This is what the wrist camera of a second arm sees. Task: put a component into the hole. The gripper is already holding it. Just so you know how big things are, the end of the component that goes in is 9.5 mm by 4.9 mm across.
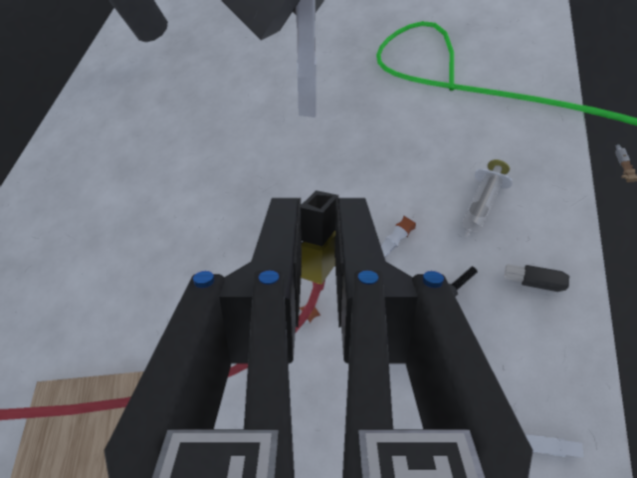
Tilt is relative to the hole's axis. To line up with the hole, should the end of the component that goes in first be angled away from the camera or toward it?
toward

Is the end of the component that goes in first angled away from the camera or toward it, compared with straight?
away

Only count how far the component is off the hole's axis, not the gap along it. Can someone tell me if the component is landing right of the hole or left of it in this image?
It's landing left of it.

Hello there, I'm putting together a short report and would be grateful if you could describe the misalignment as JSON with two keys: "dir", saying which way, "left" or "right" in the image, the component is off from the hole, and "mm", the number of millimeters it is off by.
{"dir": "left", "mm": 3.6}

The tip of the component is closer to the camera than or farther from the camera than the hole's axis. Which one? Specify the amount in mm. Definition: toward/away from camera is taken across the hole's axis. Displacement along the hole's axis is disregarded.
Farther, 3.4 mm

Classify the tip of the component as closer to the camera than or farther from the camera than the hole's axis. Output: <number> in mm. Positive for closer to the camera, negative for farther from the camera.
-3.4

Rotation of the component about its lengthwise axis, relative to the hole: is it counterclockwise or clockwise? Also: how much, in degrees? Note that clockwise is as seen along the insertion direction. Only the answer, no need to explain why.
Counterclockwise, 25 degrees
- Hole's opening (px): (319,200)
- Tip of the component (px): (307,111)
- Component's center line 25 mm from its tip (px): (306,15)
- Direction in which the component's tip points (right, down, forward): [0.00, 0.76, 0.65]
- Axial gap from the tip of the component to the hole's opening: 27.6 mm
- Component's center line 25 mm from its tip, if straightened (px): (306,13)
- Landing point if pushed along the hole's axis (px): (308,195)
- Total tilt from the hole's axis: 7 degrees
